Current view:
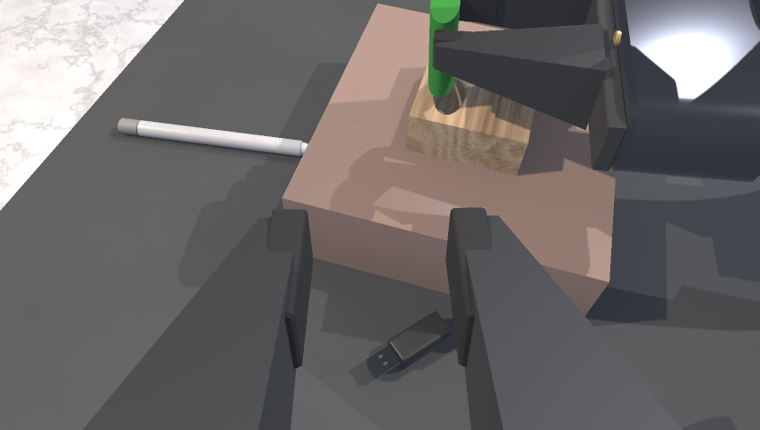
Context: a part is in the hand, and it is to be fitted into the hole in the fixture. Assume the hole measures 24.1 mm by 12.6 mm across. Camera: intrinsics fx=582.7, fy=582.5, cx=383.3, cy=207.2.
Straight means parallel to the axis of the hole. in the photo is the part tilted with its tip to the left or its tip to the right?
right

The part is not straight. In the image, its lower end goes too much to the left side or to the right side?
right

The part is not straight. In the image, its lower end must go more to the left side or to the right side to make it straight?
left

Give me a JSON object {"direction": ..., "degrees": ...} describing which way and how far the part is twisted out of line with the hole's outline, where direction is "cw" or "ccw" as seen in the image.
{"direction": "ccw", "degrees": 7}

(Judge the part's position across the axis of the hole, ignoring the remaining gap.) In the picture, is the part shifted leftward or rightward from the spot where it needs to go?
It's shifted leftward.

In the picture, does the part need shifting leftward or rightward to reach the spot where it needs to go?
It needs shifting rightward.

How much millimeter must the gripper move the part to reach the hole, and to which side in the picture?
4.8 mm to the right

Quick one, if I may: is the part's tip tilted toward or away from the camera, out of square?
Away

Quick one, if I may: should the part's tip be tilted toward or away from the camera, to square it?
Toward

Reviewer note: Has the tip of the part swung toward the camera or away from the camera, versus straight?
The tip has swung 2° away from the camera.
